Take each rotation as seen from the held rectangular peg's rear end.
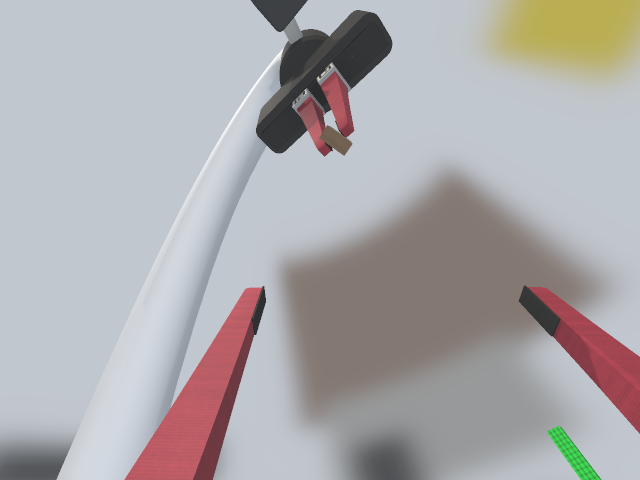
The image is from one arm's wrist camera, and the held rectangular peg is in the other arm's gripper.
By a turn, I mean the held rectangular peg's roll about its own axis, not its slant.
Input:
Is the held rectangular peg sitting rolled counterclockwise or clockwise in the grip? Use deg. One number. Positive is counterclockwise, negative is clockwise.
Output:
-16
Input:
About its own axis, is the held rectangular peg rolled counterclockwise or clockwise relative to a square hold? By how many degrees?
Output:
16° clockwise
